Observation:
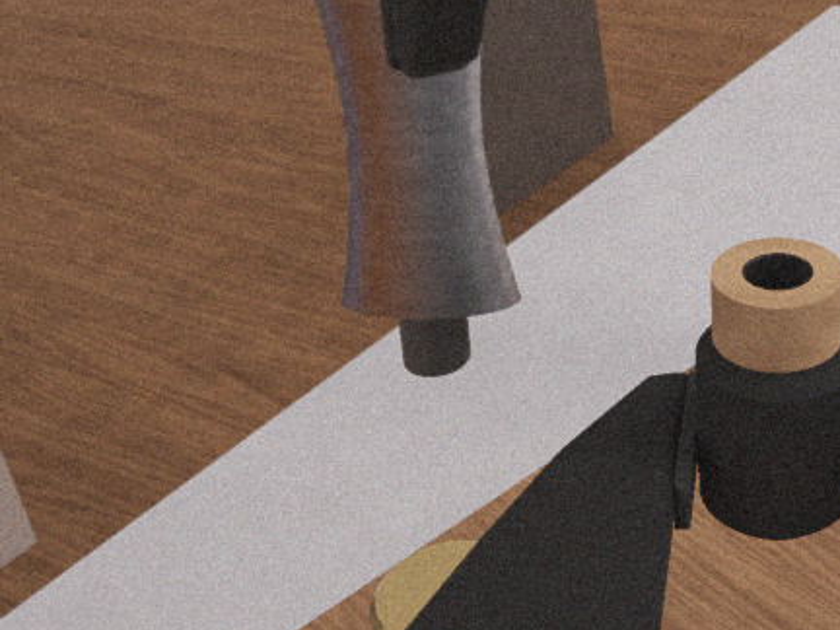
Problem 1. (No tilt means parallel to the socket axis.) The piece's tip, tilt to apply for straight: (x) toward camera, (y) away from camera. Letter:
y
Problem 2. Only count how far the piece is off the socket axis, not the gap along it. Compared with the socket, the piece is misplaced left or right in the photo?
Left
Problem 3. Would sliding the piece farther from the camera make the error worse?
No
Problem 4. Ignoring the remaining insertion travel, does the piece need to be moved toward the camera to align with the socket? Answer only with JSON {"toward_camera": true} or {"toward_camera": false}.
{"toward_camera": false}
